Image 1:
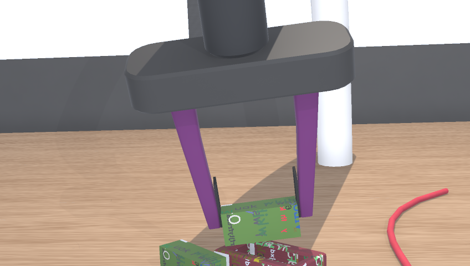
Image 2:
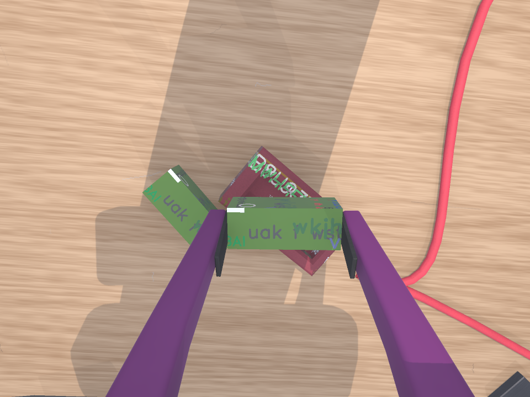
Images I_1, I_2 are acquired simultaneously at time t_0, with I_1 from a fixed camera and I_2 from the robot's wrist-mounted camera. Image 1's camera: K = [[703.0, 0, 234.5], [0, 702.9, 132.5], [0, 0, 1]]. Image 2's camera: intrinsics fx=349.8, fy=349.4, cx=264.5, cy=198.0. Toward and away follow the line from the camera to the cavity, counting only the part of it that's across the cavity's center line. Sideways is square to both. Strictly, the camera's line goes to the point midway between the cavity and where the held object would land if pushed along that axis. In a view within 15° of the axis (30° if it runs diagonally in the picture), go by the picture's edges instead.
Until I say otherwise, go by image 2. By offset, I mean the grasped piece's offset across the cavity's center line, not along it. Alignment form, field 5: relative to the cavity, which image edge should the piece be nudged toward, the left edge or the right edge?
Right edge
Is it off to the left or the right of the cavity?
left
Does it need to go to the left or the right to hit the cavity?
right
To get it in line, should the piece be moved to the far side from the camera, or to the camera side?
To the far side from the camera, 5.8 mm.
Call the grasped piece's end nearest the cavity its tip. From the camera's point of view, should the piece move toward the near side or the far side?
Toward the far side.
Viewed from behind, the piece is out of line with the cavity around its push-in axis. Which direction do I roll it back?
Clockwise
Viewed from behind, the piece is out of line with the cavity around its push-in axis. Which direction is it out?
Counterclockwise
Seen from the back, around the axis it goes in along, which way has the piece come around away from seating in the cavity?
Counterclockwise
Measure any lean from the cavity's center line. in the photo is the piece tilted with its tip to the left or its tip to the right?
right
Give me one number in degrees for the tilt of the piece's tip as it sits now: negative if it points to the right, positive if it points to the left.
-6°
